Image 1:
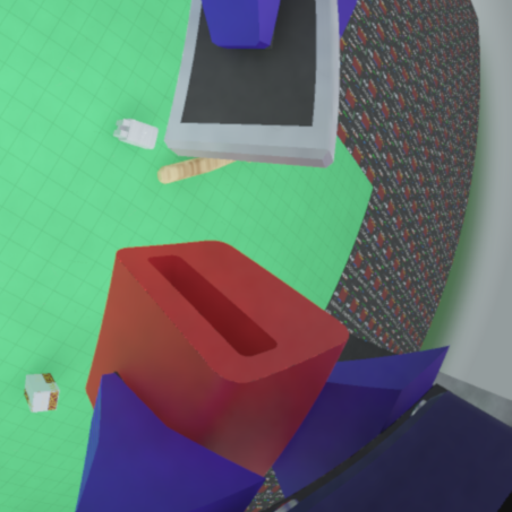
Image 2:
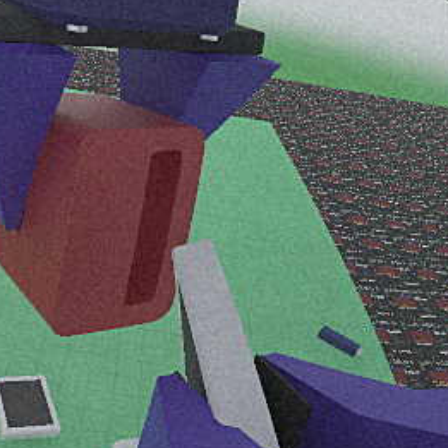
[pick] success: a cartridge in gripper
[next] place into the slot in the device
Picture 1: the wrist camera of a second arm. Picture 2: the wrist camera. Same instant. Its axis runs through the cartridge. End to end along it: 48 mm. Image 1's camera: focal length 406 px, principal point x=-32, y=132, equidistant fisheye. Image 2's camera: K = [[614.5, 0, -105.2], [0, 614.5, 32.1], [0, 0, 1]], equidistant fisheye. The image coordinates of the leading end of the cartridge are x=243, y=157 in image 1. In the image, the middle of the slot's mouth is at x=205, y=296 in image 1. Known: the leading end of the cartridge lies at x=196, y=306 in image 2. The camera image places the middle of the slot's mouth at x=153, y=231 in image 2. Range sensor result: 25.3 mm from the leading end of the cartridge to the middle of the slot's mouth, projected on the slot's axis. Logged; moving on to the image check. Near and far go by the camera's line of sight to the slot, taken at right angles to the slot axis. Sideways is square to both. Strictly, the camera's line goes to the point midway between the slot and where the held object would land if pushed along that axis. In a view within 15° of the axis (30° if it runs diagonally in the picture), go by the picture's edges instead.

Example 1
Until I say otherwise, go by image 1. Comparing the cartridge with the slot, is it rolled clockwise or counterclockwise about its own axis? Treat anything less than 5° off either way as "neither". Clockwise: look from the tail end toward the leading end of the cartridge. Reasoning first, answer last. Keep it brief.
Across its leading end, its midline runs from x=173, y=151 to x=324, y=163
Matched to the slot, that would run from x=192, y=162 to x=311, y=149
So it's rolled about 24° counterclockwise
Answer: counterclockwise

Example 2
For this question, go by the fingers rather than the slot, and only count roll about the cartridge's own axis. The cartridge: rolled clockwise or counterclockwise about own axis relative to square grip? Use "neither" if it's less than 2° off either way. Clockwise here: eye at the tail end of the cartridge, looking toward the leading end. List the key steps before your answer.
Across its leading end, its midline runs from x=173, y=151 to x=324, y=163
Square in the fingers, that would run from x=190, y=162 to x=312, y=150
So it's rolled about 23° counterclockwise
Answer: counterclockwise

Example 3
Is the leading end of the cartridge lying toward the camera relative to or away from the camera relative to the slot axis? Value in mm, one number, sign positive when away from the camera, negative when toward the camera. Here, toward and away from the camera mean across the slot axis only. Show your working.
Image 1: leading end at x=243, y=157, slot at x=205, y=296
Image 2: leading end at x=196, y=306, slot at x=153, y=231
Let g be the gap along the axis, d the offset away from image 1's camera, and s the offset to the right in image 1
s ≈ 1.2 mm
In image 1 it looks 25.9 mm out along the axis: 0.88 g + 0.47 d = 25.9
In image 2 it looks 7.2 mm across the axis (down is positive): 0.98 d - 0.2 s = 7.2
Solving: g = 25.4 mm, d = 7.6 mm
Answer: +7.6

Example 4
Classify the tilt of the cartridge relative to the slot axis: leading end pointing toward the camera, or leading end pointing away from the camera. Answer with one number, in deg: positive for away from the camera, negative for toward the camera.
-26

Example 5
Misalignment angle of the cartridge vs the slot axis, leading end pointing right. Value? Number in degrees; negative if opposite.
-3

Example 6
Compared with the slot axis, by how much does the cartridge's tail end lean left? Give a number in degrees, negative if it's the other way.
-3
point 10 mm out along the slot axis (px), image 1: x=218, y=248
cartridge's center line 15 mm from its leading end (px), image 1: x=254, y=84
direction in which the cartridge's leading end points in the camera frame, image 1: [-0.35, 0.92, -0.16]
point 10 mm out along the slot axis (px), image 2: x=180, y=248
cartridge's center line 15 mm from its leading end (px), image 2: x=212, y=368
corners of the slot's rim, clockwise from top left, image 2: x=151, y=151, x=183, y=149, x=153, y=301, x=122, y=306
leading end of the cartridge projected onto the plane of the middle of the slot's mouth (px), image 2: x=127, y=253
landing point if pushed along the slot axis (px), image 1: x=216, y=281

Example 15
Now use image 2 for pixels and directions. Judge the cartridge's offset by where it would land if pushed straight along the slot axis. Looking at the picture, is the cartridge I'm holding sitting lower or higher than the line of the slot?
lower

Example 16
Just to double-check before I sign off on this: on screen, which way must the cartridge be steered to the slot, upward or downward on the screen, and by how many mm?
Upward, 7.3 mm

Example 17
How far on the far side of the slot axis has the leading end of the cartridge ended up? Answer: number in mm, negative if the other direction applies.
-2.5

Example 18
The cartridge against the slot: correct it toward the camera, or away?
away
